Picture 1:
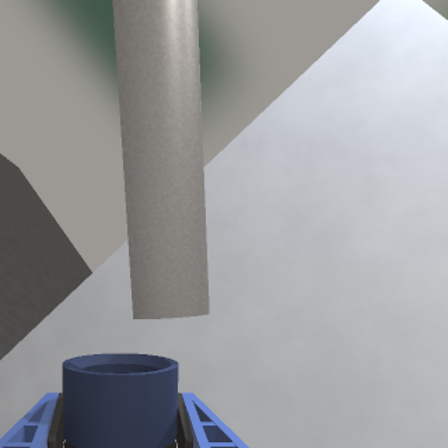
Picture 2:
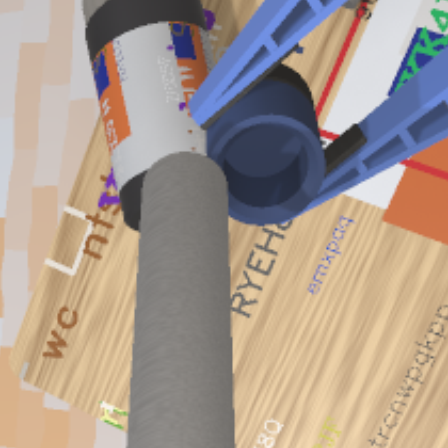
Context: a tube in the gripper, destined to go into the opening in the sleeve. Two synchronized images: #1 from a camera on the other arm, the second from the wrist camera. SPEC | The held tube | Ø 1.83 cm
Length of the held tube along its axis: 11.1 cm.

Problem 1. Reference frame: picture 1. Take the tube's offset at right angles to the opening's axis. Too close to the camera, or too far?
Too far.
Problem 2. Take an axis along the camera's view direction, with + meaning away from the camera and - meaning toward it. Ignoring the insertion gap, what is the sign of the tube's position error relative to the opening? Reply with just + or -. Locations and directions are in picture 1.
+
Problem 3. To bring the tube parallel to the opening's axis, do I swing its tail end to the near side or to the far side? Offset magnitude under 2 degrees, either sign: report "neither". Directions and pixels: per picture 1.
Near side
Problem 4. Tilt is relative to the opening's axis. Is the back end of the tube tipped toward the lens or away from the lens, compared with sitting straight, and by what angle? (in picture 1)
Away from the lens, 4°
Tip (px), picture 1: [171, 316]
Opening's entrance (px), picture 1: [120, 363]
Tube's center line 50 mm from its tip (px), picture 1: [159, 90]
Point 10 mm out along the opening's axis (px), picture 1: [120, 318]
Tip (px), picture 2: [184, 190]
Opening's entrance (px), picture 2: [265, 172]
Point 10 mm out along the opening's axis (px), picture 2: [268, 196]
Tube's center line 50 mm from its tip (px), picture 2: [182, 355]
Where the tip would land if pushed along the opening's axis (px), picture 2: [184, 169]
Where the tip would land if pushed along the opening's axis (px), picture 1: [170, 353]
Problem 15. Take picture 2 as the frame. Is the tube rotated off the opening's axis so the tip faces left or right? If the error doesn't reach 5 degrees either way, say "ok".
ok
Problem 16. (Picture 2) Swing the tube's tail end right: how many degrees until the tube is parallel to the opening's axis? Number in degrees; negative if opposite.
+1
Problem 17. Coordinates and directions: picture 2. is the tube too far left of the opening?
yes
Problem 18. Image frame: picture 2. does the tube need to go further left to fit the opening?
no
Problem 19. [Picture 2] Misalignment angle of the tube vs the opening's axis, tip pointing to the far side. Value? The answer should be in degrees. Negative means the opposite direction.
-5
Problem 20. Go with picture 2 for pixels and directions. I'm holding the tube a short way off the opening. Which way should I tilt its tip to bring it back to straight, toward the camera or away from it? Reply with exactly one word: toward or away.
away
